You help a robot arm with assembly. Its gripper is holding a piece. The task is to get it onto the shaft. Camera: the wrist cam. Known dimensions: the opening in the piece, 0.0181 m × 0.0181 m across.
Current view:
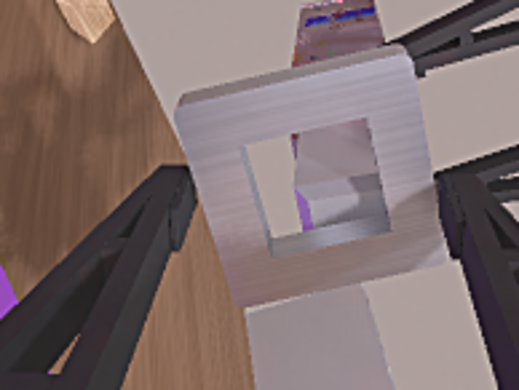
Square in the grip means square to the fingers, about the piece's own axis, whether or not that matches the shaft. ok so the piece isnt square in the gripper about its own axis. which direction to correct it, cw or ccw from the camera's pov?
cw

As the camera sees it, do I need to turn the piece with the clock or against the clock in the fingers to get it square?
with

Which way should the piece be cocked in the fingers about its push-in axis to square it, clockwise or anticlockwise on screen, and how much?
clockwise, 15°

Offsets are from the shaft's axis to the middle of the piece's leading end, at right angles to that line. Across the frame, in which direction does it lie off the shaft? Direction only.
left

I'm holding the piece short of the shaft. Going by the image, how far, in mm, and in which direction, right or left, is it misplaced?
6.0 mm, left

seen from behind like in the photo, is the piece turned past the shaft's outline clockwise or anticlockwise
anticlockwise

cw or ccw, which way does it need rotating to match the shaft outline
cw

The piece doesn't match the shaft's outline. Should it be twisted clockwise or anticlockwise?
clockwise

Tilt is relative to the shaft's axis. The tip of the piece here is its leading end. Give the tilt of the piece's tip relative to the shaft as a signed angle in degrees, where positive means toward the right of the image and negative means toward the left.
-3°

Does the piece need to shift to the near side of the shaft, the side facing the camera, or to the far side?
far
